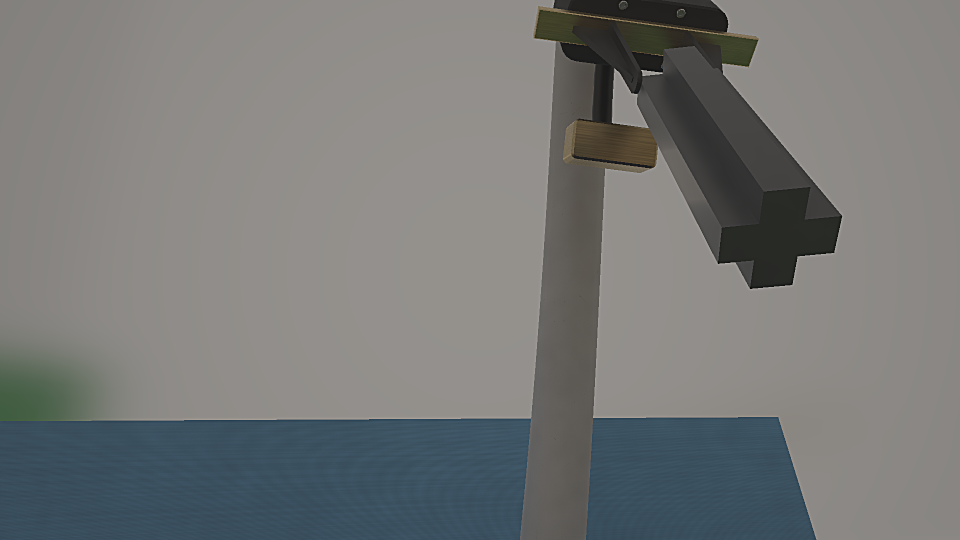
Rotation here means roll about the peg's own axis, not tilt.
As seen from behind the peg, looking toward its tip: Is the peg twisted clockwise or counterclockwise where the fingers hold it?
Clockwise
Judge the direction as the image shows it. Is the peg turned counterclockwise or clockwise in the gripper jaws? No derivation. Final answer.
Counterclockwise
